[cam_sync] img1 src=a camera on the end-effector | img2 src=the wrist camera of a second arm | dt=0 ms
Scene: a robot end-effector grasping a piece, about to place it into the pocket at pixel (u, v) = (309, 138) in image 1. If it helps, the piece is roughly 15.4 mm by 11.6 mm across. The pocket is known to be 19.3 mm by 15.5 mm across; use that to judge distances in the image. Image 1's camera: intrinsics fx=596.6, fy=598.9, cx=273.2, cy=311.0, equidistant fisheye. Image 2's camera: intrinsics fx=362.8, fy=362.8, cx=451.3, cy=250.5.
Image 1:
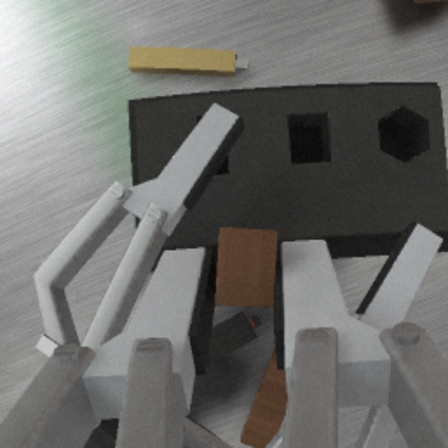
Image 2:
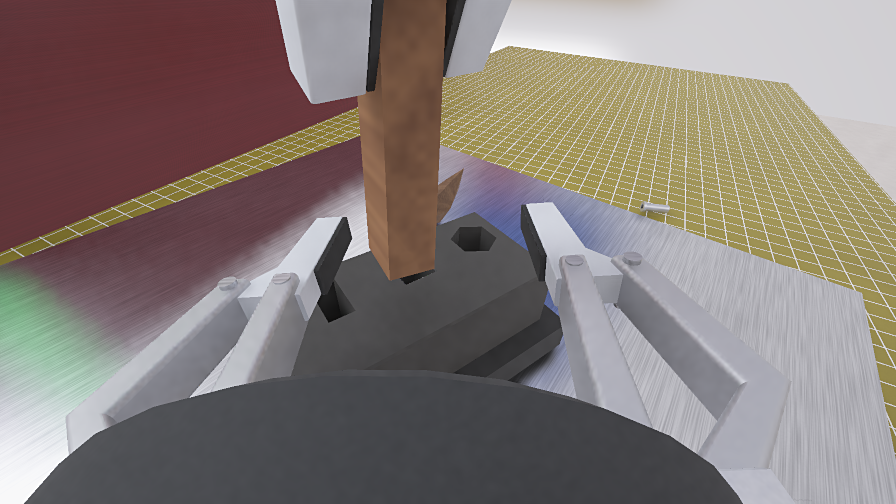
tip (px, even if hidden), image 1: [238, 270]
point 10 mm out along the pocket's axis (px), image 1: [312, 133]
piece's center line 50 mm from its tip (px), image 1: [244, 268]
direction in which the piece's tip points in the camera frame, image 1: [-0.08, -0.06, 0.99]
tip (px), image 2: [400, 258]
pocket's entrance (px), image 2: [409, 265]
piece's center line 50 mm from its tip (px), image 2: [396, 29]
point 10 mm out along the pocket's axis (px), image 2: [409, 248]
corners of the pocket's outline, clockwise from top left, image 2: [384, 259], [413, 248], [435, 270], [405, 283]
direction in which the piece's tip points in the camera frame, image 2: [-0.06, 0.83, 0.55]
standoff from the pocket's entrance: 49.8 mm
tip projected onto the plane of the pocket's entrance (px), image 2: [407, 369]
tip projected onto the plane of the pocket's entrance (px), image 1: [243, 262]

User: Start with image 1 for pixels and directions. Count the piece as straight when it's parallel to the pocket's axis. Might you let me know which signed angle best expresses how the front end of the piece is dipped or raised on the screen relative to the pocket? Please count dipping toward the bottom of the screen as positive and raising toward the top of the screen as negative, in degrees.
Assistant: +4°

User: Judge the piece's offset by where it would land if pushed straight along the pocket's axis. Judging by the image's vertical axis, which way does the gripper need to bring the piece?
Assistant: Up

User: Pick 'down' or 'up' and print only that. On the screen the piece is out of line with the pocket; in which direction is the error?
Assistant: down

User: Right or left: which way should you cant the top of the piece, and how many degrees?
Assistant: Left, 4 degrees

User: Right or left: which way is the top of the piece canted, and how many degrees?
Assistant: Right, 4 degrees

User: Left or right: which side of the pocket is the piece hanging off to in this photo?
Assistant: left

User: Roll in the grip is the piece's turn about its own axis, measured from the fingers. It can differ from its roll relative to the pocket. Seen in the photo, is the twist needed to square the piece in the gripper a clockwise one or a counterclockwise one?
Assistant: It's a counterclockwise twist.

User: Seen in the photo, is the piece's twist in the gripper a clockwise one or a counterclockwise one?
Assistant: It's a clockwise twist.

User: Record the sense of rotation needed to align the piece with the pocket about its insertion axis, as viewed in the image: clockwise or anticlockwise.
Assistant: anticlockwise

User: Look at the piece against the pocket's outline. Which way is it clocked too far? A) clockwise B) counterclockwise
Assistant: A

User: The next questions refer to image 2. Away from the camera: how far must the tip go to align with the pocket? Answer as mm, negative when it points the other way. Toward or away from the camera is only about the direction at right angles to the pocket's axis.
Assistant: 54.4

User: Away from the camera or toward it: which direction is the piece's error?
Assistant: Toward the camera.
